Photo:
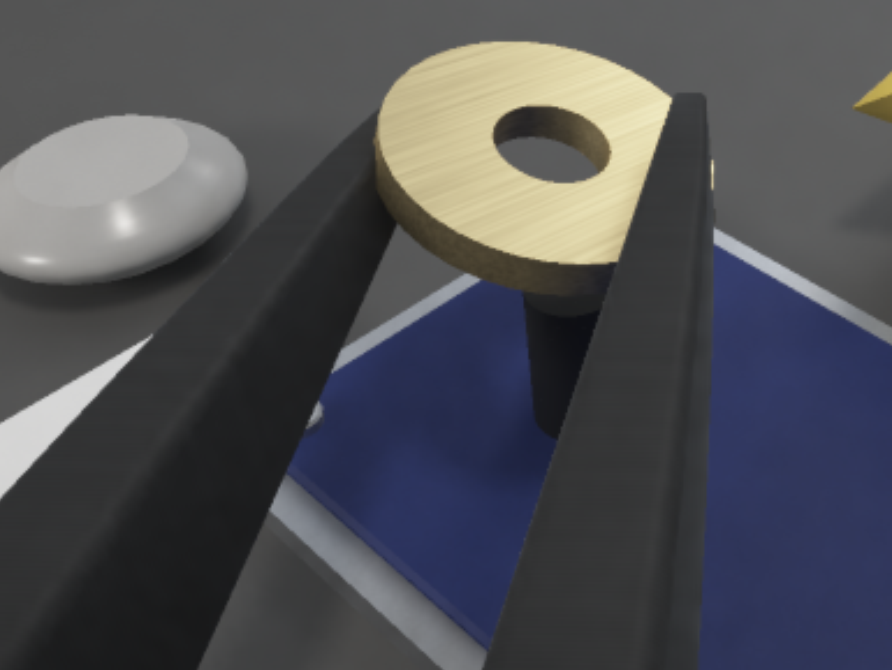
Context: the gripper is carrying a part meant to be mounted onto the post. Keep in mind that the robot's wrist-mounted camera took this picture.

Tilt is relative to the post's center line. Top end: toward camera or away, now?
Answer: toward
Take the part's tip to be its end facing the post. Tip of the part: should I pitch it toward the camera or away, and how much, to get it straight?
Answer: Toward, 5.9°
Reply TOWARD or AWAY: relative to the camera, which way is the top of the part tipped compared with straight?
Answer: TOWARD
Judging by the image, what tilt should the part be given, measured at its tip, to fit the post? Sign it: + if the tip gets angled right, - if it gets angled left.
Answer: 15.1°
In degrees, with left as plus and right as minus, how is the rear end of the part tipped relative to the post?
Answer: -15.1°
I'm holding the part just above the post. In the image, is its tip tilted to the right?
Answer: No
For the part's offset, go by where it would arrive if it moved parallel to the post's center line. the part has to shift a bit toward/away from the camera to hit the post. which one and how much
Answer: toward, 2 mm
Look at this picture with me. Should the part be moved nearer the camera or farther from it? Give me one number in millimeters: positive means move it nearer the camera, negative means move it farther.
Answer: +2 mm
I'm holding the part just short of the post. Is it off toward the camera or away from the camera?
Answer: It's off away from the camera.
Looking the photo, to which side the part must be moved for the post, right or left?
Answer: Right
